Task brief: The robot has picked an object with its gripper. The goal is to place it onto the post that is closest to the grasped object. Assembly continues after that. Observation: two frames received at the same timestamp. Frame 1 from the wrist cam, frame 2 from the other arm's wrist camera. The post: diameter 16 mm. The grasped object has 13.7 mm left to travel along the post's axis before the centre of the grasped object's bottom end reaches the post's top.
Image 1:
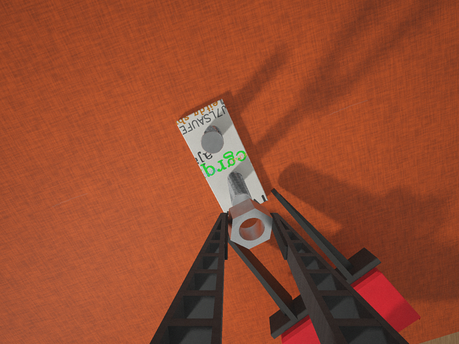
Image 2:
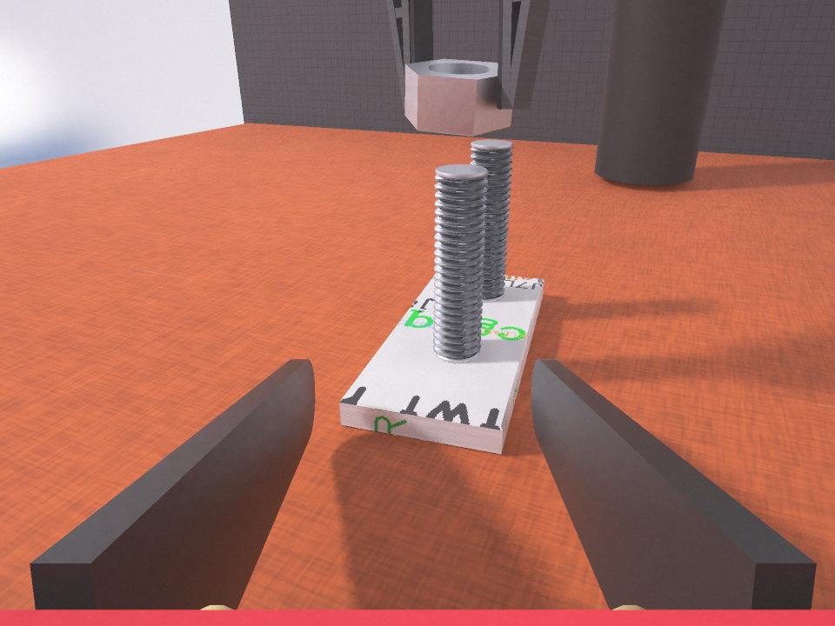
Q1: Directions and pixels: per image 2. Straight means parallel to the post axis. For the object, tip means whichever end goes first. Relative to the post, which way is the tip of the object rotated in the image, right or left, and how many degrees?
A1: Left, 2 degrees
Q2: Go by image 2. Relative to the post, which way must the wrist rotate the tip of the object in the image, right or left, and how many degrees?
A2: Right, 2 degrees
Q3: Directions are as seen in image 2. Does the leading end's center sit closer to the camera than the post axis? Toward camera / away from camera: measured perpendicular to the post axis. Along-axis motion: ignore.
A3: Yes
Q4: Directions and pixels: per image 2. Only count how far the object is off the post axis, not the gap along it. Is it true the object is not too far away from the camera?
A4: Yes
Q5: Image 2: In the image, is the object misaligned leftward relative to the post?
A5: Yes
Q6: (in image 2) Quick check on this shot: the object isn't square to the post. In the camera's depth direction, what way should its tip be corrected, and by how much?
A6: Toward the camera, 7°
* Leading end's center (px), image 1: (246, 217)
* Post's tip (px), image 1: (242, 203)
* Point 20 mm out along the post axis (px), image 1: (246, 216)
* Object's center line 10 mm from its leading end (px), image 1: (250, 226)
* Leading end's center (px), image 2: (456, 121)
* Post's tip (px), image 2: (461, 169)
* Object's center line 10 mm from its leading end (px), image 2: (458, 82)
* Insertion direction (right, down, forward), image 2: [0.00, 0.91, 0.42]
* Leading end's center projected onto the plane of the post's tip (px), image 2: (455, 172)
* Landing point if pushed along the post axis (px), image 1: (243, 208)
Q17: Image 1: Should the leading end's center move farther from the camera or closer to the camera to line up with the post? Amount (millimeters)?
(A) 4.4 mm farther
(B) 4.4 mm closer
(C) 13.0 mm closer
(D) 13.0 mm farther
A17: B
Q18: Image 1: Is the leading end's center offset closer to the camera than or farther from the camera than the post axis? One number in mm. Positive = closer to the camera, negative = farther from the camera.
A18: -4.4
